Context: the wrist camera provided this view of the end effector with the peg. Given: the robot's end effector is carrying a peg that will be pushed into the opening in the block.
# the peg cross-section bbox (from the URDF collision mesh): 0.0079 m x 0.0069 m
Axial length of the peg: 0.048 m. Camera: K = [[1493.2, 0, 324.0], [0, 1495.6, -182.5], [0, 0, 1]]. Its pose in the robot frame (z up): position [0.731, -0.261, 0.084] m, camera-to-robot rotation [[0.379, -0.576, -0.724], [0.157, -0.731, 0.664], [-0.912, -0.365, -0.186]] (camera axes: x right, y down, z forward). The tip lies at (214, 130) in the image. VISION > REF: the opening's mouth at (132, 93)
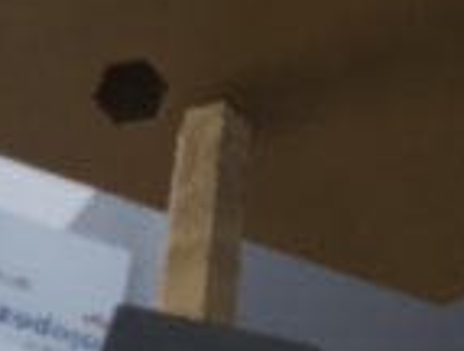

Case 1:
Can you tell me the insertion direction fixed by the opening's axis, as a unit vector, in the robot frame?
[-0.59, 0.81, 0.00]
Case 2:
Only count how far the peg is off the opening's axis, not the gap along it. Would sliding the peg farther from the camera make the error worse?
Yes
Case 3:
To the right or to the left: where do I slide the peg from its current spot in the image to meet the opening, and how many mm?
To the left, 9 mm
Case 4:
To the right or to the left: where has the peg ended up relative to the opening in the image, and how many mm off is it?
To the right, 9 mm
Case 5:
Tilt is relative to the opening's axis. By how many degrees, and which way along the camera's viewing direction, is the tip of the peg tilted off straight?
10.5° toward the camera
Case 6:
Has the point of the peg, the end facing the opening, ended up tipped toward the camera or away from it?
Toward the camera
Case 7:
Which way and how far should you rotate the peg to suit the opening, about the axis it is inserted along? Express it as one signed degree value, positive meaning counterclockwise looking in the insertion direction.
-7.8°
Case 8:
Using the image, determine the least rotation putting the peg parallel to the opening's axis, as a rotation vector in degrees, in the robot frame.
[1, 1, 12]
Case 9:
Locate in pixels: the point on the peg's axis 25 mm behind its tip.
(196, 295)
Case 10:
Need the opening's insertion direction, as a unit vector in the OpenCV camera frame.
[-0.10, -0.25, 0.96]
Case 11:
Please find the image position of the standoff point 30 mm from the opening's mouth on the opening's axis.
(123, 238)
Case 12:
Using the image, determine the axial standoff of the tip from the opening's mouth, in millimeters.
2 mm
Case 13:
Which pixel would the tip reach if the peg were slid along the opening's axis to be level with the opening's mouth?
(214, 122)
